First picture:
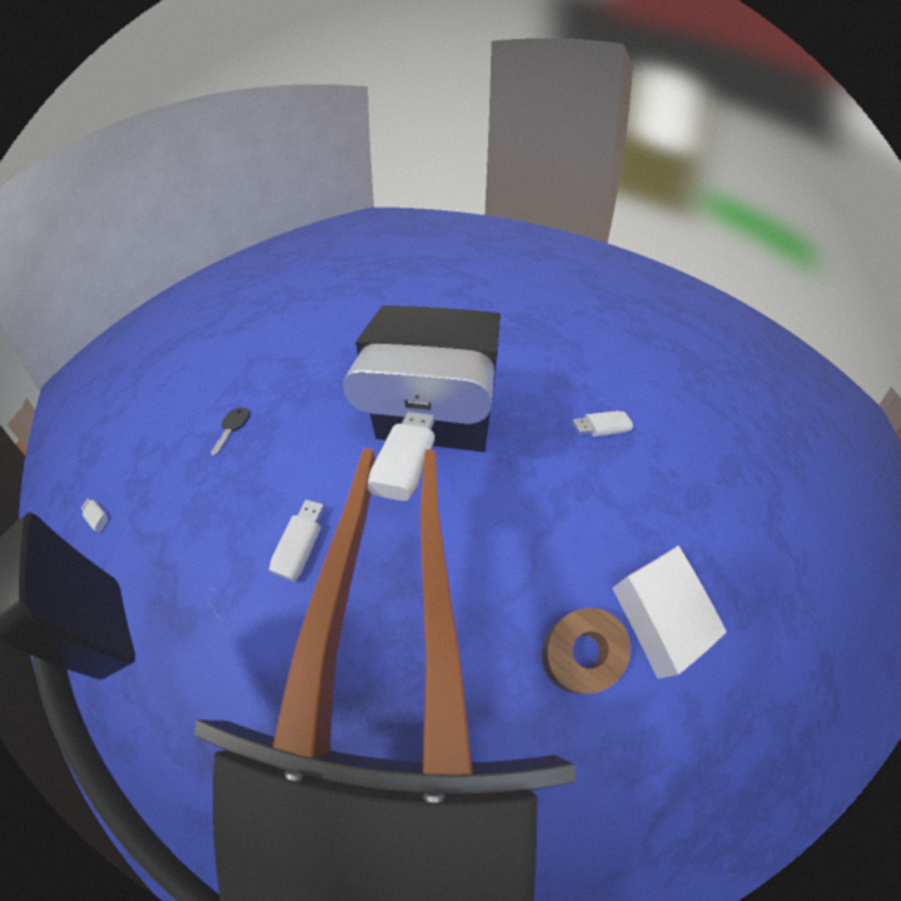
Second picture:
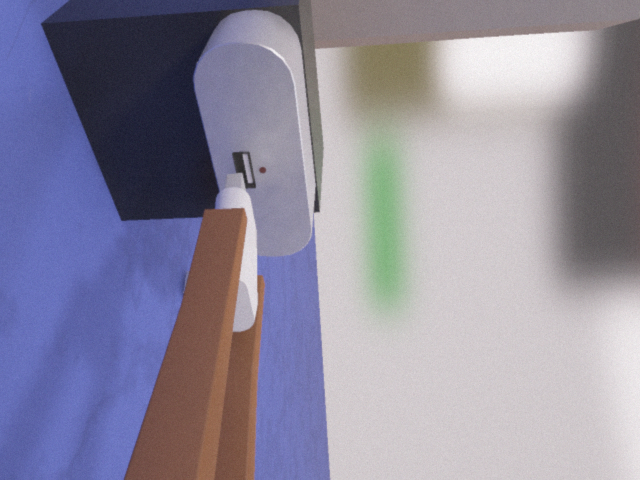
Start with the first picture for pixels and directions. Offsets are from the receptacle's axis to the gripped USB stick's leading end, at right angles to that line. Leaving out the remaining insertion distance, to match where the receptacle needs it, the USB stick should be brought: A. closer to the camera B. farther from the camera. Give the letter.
A

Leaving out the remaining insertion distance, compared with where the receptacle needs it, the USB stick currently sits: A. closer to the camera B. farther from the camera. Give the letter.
B

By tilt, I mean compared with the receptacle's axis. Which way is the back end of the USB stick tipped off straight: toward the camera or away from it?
The back end is tipped toward the camera.

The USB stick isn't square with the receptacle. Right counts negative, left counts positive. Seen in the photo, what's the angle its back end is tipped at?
5°

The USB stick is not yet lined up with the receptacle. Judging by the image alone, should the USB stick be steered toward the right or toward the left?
Toward the left
